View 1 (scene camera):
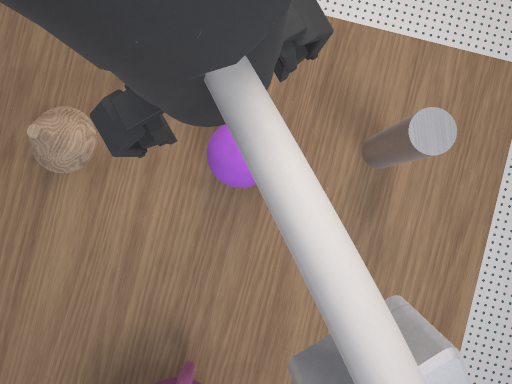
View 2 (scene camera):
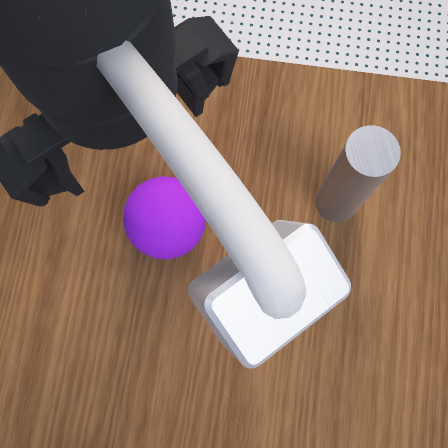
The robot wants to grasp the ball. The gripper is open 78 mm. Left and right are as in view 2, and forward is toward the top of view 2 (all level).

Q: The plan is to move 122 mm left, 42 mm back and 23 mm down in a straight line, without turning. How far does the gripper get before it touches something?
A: All the way
